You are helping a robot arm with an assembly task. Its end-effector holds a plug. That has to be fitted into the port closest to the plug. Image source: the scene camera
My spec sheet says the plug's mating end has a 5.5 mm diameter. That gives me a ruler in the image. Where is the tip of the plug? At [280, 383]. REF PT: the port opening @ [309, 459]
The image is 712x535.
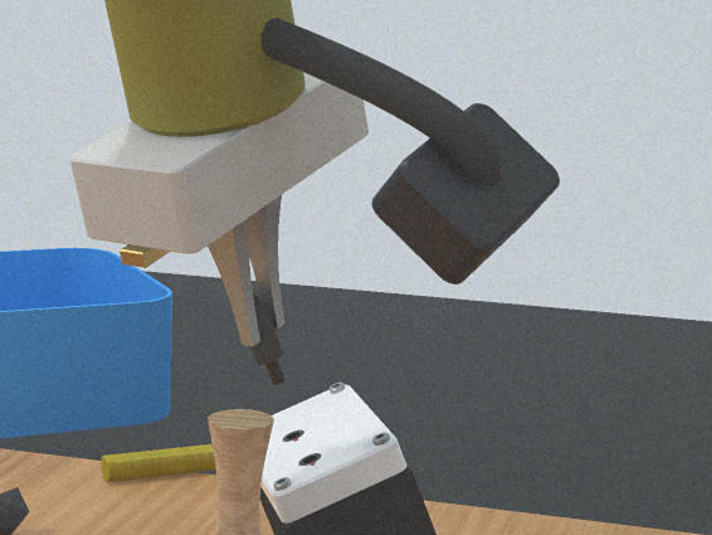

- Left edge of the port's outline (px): [302, 462]
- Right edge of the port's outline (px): [316, 456]
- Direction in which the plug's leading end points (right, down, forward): [0.34, 0.92, 0.19]
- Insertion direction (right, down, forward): [0.34, 0.92, 0.19]
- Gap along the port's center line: 33.3 mm
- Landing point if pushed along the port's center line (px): [310, 459]
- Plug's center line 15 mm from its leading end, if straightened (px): [266, 348]
